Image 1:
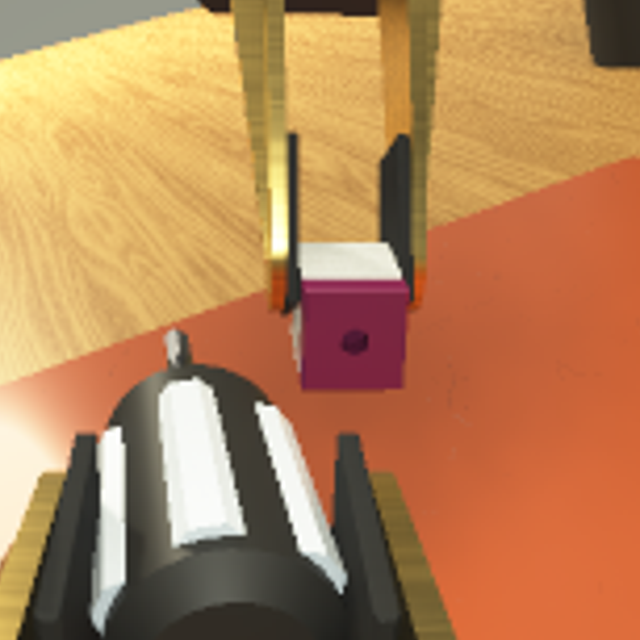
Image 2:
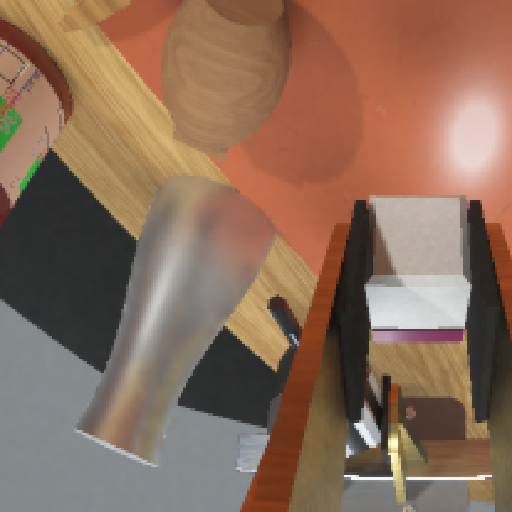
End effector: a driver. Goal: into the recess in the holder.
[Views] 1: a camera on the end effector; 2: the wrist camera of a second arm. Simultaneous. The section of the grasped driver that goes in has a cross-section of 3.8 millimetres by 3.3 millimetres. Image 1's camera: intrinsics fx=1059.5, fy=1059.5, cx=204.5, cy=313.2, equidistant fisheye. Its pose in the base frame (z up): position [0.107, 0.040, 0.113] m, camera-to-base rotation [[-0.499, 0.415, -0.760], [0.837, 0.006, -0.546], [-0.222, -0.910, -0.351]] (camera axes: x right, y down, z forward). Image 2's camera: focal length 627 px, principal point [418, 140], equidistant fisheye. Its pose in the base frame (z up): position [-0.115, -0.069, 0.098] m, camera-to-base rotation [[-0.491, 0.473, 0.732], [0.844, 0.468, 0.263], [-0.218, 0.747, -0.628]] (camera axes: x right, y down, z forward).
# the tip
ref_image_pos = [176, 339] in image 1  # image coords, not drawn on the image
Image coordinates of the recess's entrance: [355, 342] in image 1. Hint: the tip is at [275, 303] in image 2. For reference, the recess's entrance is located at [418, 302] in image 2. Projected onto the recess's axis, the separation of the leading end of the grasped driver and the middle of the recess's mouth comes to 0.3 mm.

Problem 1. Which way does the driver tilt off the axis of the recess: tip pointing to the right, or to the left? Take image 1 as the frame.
left
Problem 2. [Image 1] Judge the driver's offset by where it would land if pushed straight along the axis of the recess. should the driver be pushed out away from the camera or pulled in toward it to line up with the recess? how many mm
pushed out away from the camera, 4 mm
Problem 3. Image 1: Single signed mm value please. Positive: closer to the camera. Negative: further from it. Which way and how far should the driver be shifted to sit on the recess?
-4
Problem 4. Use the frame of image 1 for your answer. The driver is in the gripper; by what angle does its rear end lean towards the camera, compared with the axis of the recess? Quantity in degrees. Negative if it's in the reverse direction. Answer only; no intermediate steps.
+2
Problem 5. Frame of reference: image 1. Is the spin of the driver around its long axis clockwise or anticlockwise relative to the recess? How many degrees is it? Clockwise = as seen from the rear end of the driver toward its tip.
Can't tell exactly from this view: probably between 11° clockwise and 21° anticlockwise. I'd look again from closer, or from another side.
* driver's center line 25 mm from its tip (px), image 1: [187, 410]
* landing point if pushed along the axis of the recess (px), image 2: [275, 302]
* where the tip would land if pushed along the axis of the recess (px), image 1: [176, 338]
